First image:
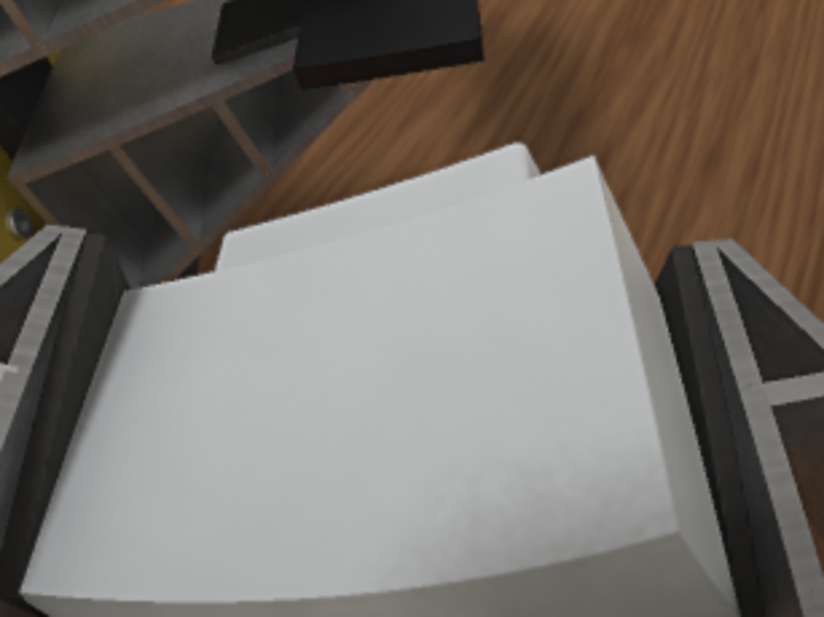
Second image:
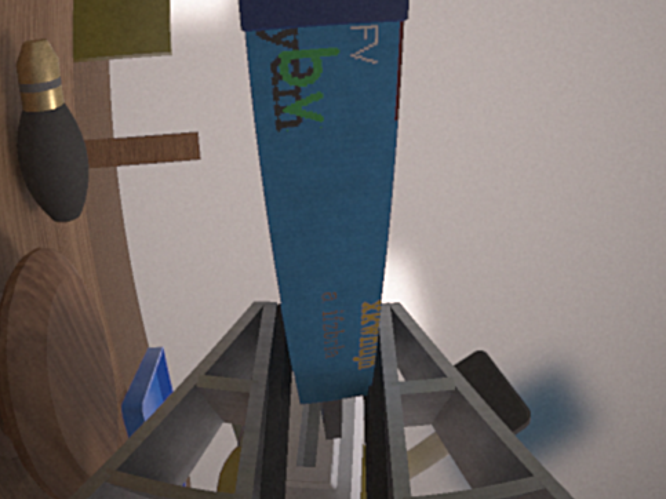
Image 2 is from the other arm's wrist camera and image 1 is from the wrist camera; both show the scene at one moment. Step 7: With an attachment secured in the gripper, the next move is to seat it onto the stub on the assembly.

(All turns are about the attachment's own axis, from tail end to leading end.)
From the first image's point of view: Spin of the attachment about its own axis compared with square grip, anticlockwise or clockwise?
anticlockwise
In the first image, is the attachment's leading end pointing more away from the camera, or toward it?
away
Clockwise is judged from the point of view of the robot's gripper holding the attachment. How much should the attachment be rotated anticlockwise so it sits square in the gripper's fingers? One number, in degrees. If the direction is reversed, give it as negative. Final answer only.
-26
